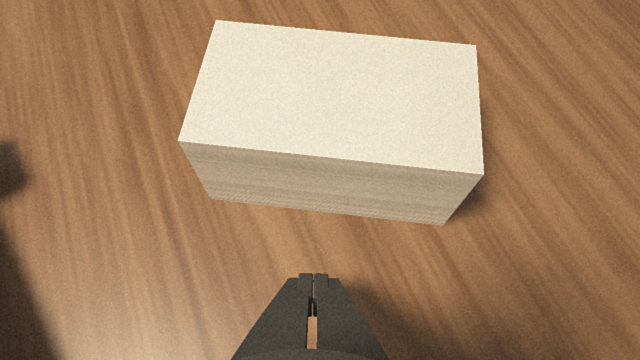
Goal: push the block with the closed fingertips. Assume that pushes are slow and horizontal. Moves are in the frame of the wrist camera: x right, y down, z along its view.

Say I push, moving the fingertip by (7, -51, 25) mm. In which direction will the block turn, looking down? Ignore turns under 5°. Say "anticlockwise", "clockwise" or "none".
none

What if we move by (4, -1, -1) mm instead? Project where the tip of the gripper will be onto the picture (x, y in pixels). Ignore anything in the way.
(324, 279)

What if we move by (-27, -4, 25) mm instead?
(250, 257)

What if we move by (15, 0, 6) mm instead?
(353, 277)

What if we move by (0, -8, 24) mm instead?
(314, 248)
